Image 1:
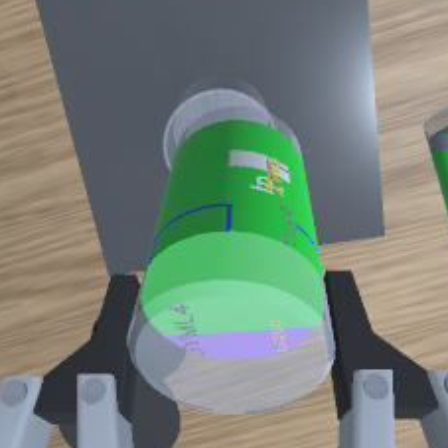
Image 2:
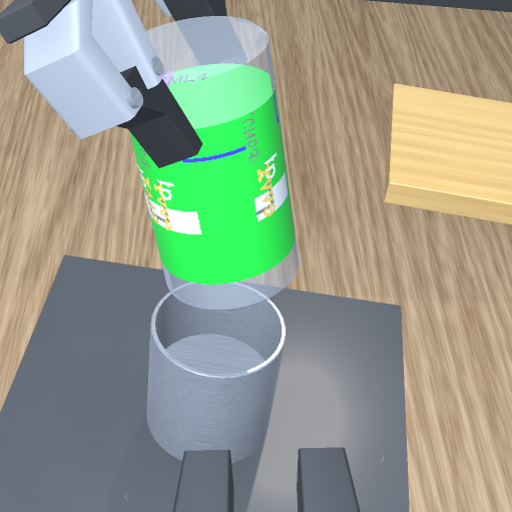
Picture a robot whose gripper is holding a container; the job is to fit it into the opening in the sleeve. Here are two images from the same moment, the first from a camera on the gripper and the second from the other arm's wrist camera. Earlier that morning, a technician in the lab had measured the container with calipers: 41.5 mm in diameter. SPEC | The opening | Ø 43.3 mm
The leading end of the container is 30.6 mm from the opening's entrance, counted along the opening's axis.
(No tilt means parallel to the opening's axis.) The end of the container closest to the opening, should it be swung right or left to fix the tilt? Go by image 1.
It should be swung left.
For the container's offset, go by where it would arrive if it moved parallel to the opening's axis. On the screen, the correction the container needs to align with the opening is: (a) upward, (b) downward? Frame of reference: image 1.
(b) downward
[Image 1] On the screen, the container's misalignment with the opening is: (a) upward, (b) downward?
(a) upward
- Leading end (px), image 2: (232, 272)
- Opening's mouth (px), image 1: (220, 146)
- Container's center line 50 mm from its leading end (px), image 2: (205, 129)
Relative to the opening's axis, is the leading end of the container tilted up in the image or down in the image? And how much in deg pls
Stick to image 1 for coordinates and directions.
Up, 15°
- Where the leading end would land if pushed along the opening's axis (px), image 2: (224, 339)
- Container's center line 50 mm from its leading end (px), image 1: (233, 268)
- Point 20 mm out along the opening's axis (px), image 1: (220, 161)
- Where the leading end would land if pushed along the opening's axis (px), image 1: (235, 137)
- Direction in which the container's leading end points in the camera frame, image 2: [0.15, 0.82, 0.55]
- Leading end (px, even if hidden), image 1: (238, 160)
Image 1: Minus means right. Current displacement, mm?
-6.0 mm
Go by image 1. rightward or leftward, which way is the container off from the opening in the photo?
rightward
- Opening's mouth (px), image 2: (219, 324)
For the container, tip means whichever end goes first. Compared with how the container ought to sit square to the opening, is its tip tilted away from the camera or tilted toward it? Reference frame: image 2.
Toward it
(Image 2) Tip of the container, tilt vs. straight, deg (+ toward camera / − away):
6°
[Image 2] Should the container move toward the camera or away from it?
away
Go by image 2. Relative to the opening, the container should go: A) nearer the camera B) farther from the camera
B
